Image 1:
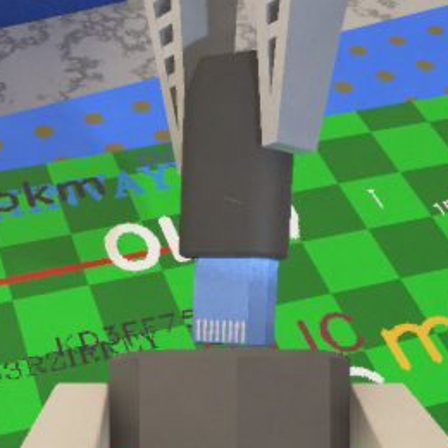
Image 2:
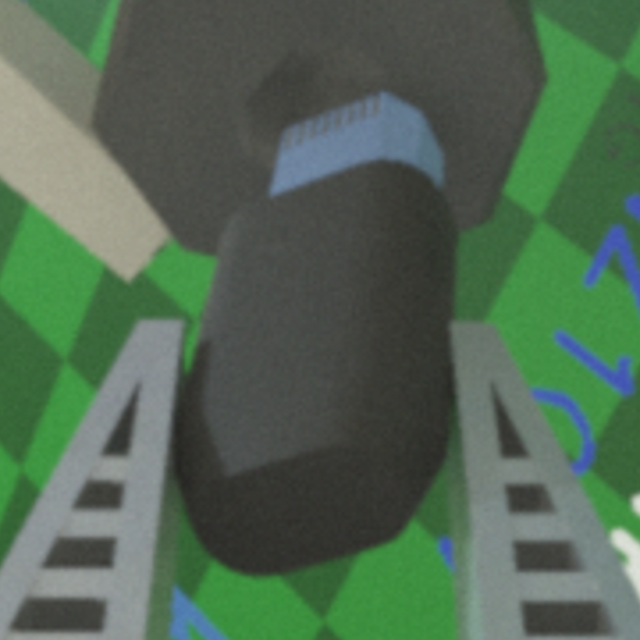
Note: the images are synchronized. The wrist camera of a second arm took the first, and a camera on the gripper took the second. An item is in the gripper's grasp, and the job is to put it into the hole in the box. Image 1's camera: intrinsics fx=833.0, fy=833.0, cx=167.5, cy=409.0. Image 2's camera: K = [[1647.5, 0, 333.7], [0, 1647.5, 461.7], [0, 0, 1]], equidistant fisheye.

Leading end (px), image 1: (229, 344)
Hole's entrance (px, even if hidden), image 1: (232, 352)
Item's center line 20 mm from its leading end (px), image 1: (234, 224)
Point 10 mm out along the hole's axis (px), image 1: (232, 291)
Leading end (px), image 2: (353, 144)
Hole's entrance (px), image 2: (302, 104)
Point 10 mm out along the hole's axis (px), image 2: (301, 166)
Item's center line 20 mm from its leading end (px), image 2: (333, 276)
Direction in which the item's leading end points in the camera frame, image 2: [0.08, -0.65, 0.75]
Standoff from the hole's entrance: 0.0017 m
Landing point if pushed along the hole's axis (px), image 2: (353, 135)
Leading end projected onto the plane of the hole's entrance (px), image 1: (229, 354)
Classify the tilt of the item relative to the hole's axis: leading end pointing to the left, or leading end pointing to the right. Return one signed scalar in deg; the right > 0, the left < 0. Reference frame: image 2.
5
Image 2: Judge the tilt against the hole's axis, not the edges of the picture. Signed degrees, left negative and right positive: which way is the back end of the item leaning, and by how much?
-5°
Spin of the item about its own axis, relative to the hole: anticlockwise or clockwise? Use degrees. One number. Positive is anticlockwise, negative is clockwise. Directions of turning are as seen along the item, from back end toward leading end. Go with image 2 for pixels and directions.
-26
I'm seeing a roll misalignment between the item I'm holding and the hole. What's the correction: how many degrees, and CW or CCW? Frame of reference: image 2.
26° CCW
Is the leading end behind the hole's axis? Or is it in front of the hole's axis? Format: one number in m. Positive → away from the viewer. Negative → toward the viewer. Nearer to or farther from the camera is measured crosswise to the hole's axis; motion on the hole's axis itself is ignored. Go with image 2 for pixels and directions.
0.0030
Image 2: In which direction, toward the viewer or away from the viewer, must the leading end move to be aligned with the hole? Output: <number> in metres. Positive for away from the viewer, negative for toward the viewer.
-0.0030
